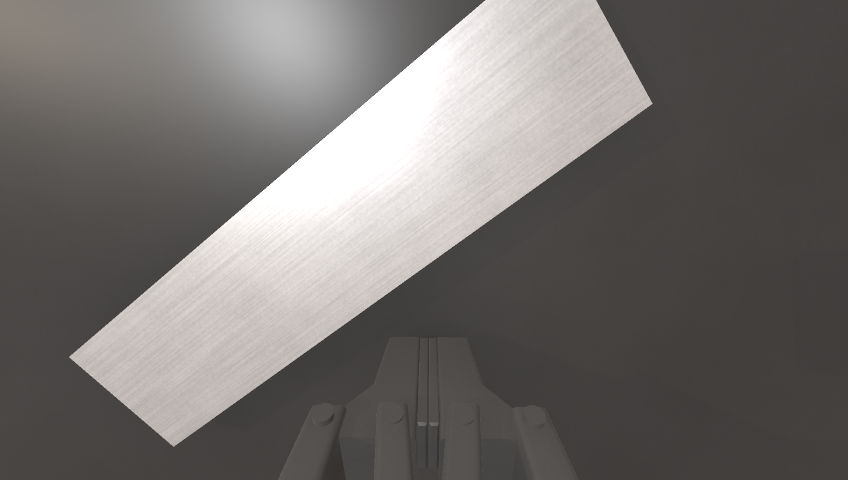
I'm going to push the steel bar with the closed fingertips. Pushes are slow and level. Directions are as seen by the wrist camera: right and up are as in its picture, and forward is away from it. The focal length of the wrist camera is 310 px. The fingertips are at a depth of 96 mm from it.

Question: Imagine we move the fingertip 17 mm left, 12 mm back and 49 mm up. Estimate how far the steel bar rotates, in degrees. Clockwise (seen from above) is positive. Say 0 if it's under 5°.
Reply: -19

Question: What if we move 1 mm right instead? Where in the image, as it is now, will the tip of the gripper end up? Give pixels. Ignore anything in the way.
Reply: (430, 357)

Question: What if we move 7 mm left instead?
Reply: (406, 356)
